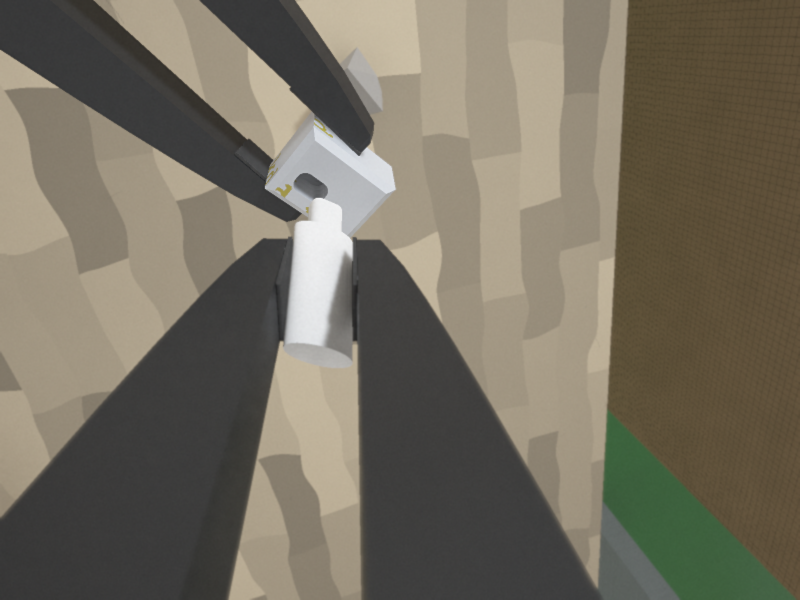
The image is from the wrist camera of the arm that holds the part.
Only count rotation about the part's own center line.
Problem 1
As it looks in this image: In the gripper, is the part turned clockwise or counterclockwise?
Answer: clockwise

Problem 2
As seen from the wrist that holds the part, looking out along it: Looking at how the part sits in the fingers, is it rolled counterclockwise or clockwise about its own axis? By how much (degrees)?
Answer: clockwise, 28 deg

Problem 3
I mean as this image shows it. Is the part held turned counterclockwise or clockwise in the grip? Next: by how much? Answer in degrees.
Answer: clockwise, 28 deg

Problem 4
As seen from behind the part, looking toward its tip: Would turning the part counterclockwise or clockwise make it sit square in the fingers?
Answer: counterclockwise
